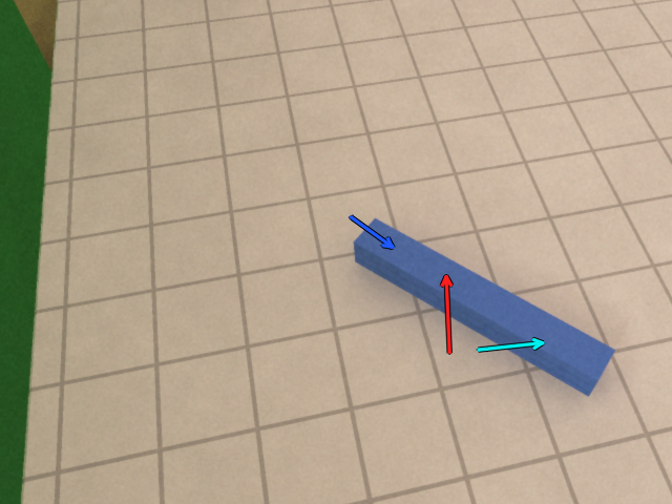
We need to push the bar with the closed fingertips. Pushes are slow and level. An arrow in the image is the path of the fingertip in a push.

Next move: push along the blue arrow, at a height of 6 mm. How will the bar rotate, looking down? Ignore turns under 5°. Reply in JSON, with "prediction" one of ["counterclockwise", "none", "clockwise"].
{"prediction": "none"}

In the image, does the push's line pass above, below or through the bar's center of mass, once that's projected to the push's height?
Through it

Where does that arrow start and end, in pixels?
From (351, 217) to (392, 246)
